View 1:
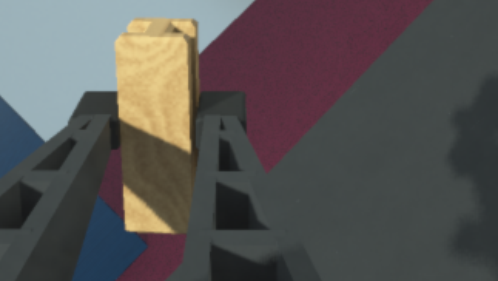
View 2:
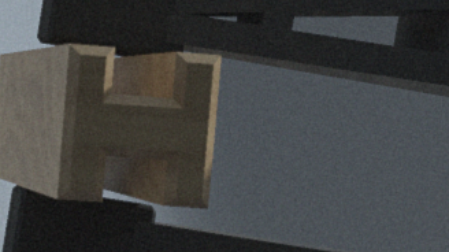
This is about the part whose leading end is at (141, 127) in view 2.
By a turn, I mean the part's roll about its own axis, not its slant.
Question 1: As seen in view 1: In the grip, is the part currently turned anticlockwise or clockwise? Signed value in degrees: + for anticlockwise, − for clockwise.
-5
